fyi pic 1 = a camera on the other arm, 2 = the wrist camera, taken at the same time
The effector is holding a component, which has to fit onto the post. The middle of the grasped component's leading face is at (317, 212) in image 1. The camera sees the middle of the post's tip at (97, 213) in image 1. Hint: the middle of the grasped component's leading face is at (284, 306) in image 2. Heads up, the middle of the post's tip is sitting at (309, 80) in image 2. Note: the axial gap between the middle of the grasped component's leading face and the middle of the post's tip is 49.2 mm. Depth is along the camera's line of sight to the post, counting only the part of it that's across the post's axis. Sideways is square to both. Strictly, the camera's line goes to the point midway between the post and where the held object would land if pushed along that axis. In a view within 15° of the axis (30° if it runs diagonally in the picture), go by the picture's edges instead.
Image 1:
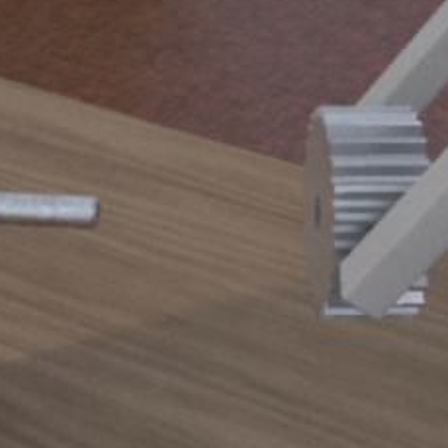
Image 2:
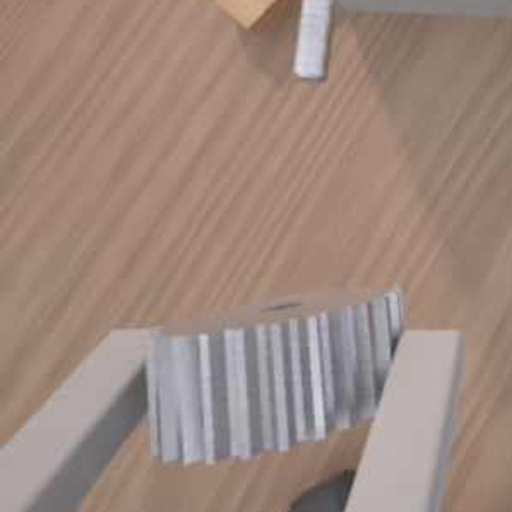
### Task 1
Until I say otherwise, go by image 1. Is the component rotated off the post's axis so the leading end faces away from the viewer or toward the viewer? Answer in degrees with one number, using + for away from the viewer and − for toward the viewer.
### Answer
-10

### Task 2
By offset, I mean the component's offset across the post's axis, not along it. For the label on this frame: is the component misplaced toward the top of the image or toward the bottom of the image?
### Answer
Top

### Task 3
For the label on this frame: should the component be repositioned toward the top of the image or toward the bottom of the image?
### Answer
Bottom

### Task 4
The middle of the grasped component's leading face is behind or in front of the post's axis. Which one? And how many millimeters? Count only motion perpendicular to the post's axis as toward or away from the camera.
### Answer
0.4 mm behind

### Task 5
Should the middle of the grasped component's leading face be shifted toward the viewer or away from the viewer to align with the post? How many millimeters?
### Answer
0.4 mm toward
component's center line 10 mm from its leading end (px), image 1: (362, 212)
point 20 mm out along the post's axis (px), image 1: (186, 217)
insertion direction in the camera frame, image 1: [-1.00, -0.05, 0.07]
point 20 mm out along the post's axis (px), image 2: (298, 168)
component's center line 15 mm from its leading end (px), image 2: (289, 381)
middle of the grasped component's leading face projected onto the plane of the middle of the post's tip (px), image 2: (313, 78)
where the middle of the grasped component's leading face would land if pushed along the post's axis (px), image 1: (98, 201)

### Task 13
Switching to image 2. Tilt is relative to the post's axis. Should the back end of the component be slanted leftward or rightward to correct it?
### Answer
It should be slanted leftward.

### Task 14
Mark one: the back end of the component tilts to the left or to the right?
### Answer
right
